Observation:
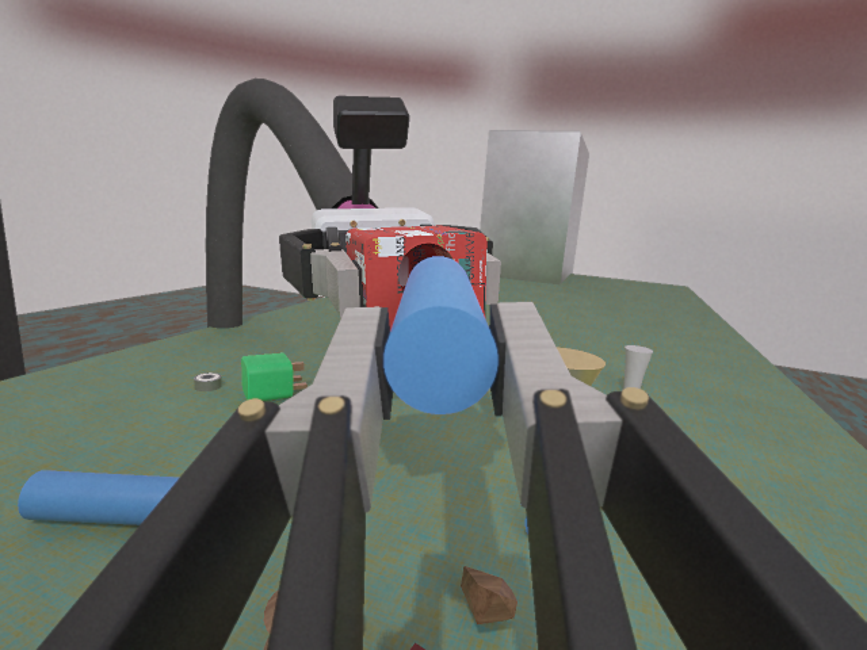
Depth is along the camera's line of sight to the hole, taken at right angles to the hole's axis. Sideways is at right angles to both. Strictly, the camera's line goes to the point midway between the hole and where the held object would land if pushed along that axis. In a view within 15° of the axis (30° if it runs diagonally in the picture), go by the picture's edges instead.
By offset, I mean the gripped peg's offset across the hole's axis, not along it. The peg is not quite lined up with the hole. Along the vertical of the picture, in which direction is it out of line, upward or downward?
Downward

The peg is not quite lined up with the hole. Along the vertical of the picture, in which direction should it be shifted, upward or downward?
Upward

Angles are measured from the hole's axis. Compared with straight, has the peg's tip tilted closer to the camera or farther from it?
Farther from the camera.

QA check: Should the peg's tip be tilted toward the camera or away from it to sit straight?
The tip should be tilted 16.6° toward the camera.

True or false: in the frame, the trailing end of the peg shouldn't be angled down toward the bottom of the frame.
True

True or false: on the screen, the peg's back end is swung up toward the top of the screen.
False

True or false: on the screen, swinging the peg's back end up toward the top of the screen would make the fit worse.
False
